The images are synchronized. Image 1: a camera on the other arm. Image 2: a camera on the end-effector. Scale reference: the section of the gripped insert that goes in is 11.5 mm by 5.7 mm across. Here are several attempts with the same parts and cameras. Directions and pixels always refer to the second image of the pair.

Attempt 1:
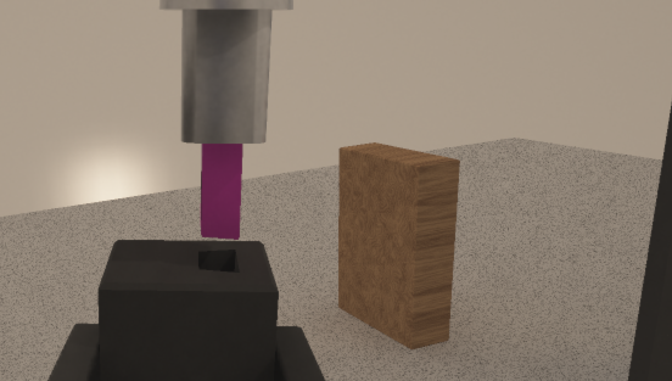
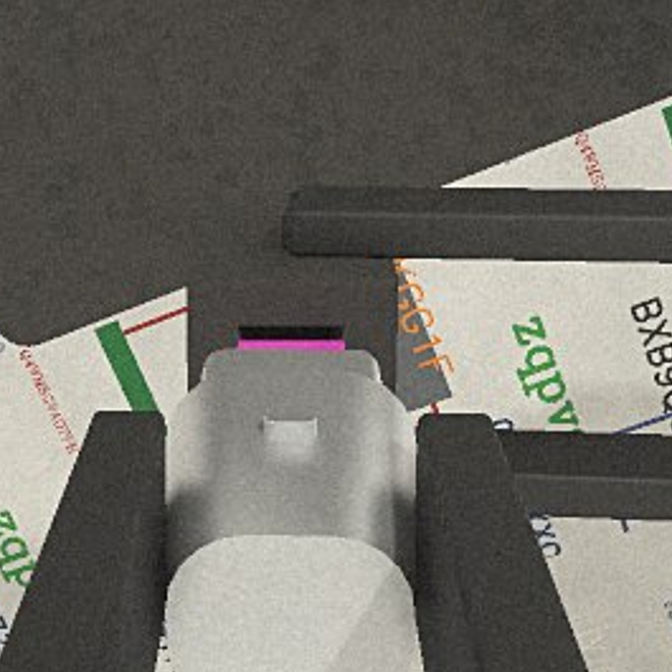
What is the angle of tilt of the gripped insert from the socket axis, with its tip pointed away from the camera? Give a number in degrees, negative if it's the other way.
0
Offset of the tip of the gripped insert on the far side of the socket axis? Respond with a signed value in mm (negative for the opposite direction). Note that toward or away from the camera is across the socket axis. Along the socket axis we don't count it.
0.0
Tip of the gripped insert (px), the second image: [290, 364]
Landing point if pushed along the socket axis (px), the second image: [290, 351]
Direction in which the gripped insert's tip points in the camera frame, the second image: [0.07, -0.29, 0.96]

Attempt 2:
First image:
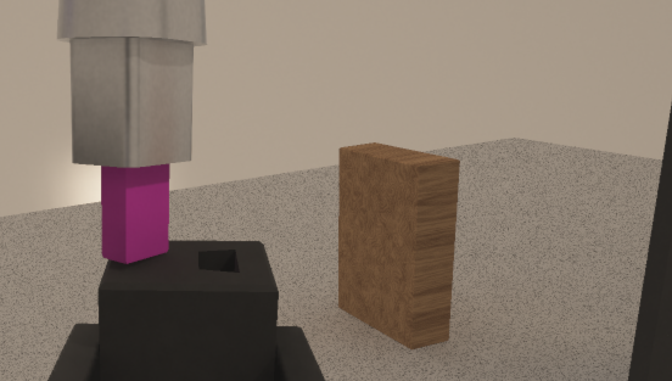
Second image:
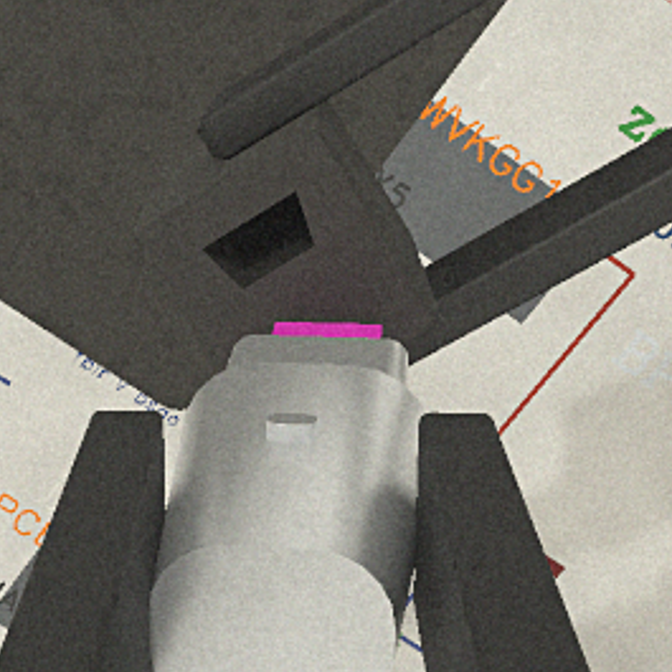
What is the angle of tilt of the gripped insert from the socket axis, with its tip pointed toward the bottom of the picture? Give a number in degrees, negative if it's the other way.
-3
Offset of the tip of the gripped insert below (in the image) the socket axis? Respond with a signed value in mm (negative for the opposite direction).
11.2
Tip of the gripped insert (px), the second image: [328, 346]
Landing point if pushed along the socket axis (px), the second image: [328, 345]
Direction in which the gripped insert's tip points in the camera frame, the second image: [0.15, -0.33, 0.93]

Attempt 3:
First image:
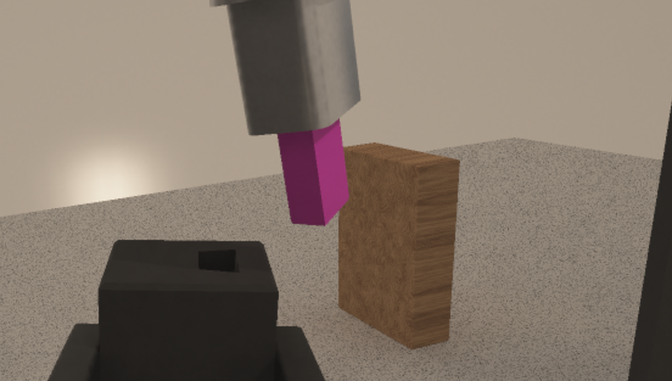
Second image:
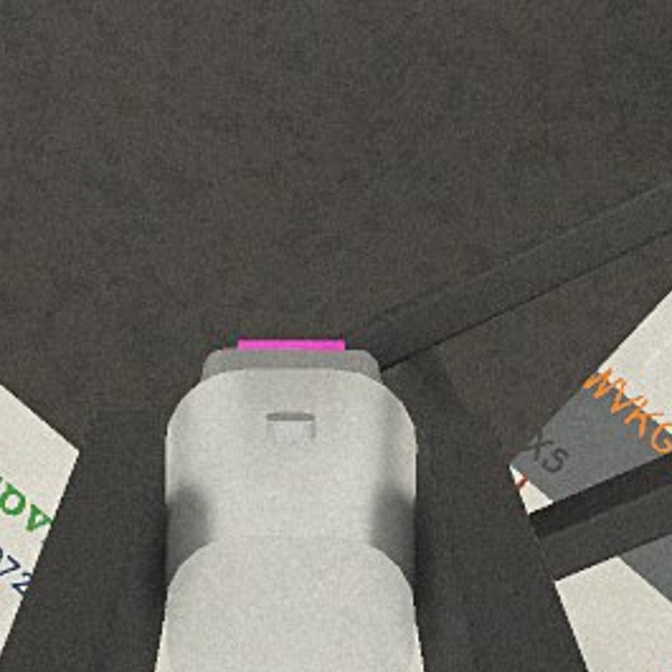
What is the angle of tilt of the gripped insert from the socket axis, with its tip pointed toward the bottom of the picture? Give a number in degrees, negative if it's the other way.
-9
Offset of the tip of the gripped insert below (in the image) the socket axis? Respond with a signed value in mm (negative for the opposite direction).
-14.4
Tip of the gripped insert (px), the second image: [290, 364]
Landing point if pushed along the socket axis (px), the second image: [301, 355]
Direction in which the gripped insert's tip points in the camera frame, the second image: [0.07, -0.29, 0.96]

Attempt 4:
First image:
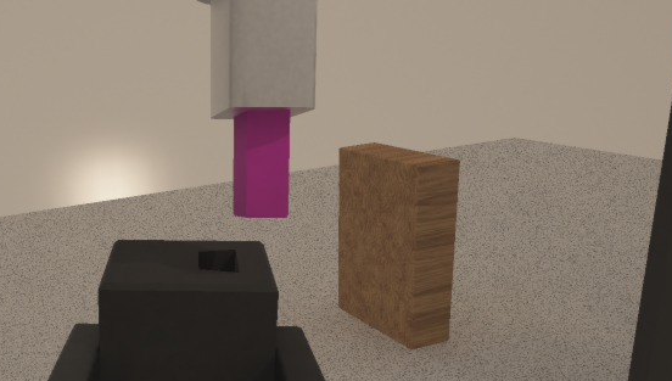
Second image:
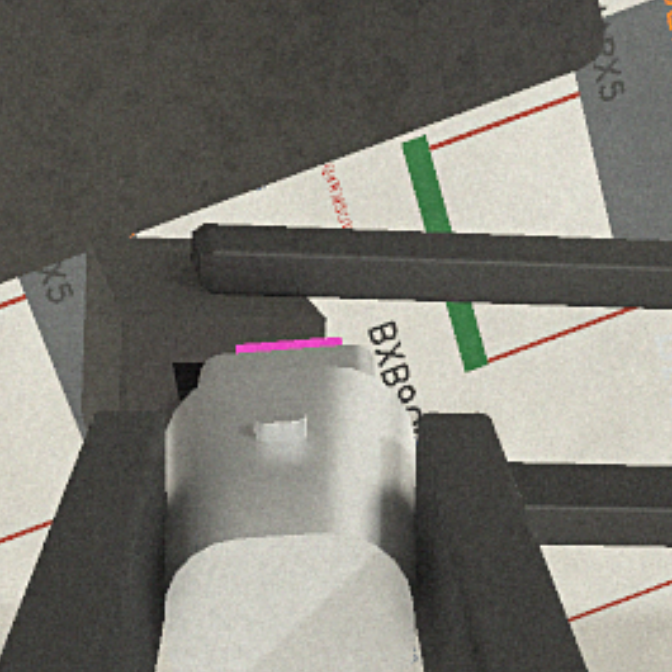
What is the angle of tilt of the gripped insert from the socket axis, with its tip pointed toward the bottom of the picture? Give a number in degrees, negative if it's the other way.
0
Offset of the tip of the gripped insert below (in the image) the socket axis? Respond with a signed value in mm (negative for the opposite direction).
-5.2
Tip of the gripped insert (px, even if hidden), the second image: [290, 364]
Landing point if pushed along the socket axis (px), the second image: [274, 343]
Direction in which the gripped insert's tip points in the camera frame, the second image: [0.07, -0.29, 0.96]

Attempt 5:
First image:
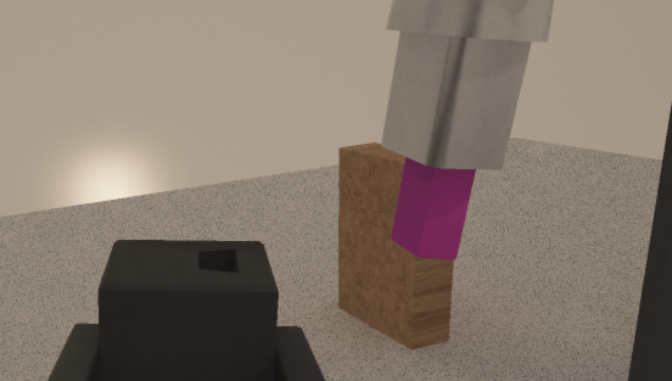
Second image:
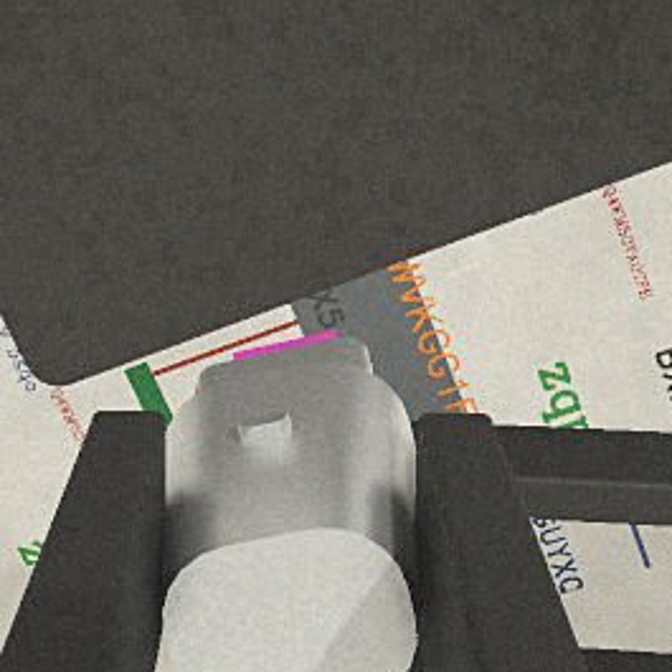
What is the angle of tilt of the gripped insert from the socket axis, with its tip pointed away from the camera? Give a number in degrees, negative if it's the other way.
3
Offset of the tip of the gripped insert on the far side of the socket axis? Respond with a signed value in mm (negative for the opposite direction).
-31.8
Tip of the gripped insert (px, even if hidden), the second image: [290, 364]
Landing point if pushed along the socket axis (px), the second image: [291, 358]
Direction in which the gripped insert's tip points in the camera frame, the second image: [0.07, -0.29, 0.96]

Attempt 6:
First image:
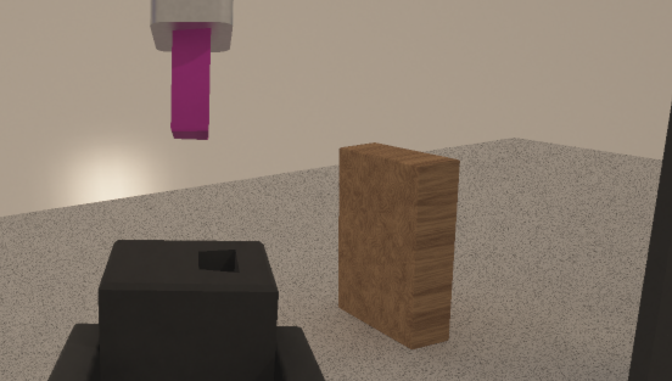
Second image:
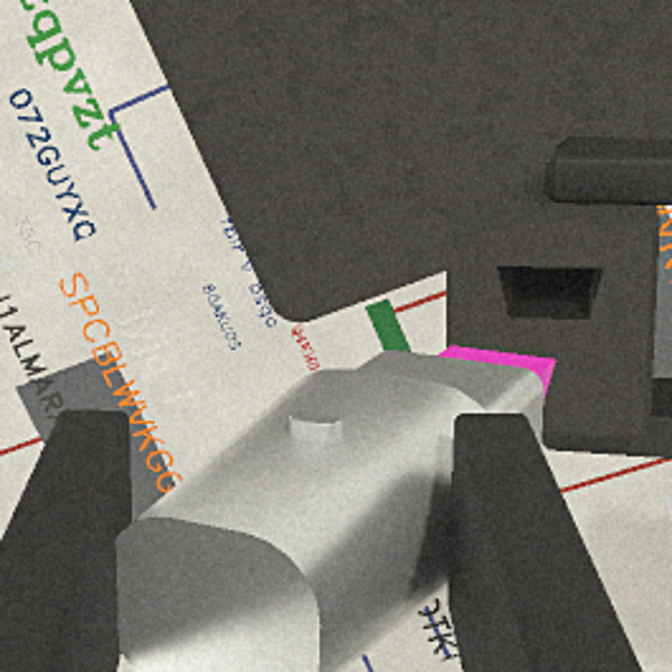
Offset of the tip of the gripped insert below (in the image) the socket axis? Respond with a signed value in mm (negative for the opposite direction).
4.8
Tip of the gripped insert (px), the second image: [503, 377]
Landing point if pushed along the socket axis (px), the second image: [511, 330]
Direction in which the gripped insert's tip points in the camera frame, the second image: [0.50, -0.26, 0.83]
